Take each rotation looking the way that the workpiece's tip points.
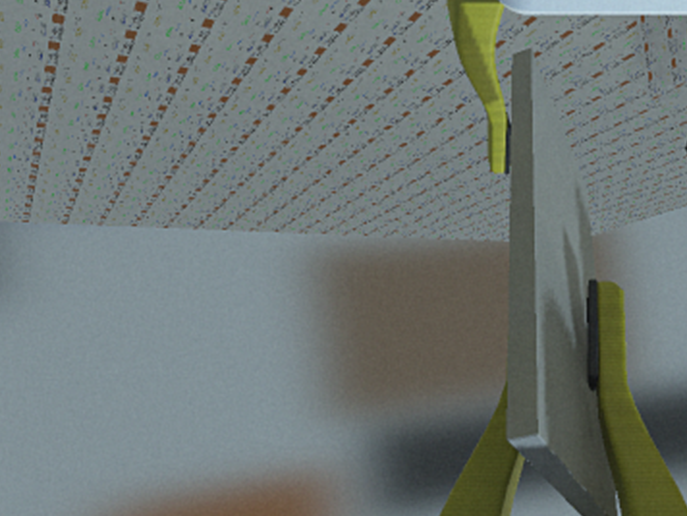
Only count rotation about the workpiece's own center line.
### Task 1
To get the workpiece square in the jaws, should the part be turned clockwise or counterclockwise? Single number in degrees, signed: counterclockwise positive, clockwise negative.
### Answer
-18.6
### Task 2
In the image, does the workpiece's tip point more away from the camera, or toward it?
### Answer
away
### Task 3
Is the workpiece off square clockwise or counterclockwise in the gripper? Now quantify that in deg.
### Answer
counterclockwise, 18.6 deg
